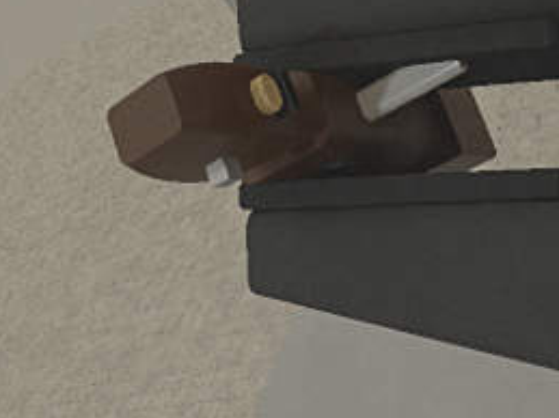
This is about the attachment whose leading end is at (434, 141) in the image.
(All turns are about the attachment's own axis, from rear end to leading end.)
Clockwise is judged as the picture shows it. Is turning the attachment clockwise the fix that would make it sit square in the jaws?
Yes
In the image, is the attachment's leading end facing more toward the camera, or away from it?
Away
